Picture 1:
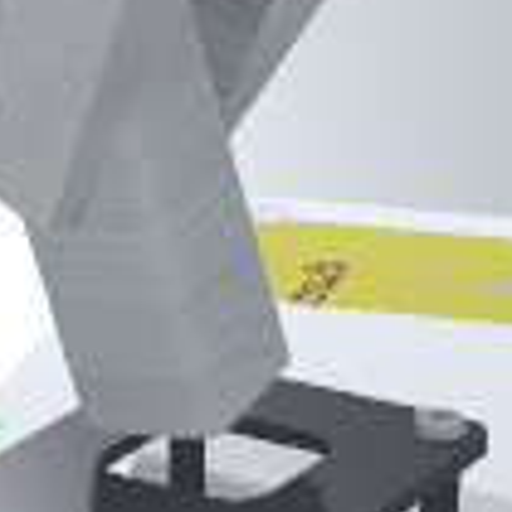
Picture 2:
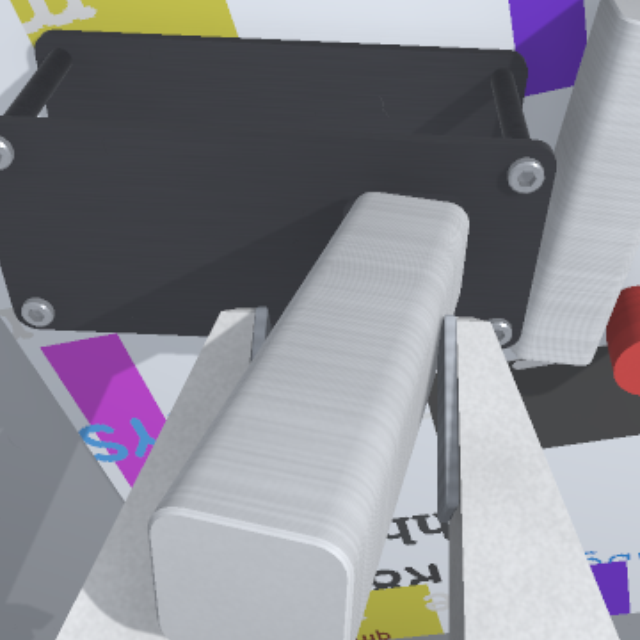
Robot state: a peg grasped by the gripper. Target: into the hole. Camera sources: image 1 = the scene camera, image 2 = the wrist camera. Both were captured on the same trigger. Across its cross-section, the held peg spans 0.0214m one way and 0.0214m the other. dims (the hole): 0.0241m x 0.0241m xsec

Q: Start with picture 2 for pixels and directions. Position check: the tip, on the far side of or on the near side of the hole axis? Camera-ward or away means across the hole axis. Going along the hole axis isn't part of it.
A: Near side
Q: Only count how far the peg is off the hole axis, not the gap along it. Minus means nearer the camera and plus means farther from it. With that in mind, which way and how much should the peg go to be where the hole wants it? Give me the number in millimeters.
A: +4 mm
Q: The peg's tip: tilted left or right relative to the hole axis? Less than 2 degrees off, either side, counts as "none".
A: Right
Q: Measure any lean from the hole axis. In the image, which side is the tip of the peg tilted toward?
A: Right
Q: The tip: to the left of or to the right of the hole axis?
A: Right
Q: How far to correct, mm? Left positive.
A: 1 mm
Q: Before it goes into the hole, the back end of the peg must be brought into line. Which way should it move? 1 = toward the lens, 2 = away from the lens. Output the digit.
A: 2
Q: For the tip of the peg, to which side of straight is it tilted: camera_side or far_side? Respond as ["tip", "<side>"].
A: ["tip", "far_side"]
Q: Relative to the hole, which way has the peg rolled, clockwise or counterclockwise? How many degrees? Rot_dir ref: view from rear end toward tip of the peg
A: Counterclockwise, 0.2 degrees
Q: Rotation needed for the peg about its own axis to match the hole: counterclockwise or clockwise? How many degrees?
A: Clockwise, 0.2 degrees
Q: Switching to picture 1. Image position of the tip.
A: (189, 393)
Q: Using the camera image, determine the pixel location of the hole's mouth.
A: (215, 452)
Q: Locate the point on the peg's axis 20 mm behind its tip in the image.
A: (147, 252)
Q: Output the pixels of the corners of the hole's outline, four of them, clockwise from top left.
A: (80, 464), (183, 402), (348, 440), (249, 506)
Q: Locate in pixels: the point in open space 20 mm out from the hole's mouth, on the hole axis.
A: (214, 300)
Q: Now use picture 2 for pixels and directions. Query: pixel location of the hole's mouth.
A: (403, 246)
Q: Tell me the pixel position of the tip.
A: (407, 249)
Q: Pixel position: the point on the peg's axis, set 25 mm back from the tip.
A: (378, 314)
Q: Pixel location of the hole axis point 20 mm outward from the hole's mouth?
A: (405, 310)
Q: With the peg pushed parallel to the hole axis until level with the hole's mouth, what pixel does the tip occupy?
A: (407, 229)
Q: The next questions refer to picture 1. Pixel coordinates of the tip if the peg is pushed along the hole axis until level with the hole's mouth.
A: (189, 444)
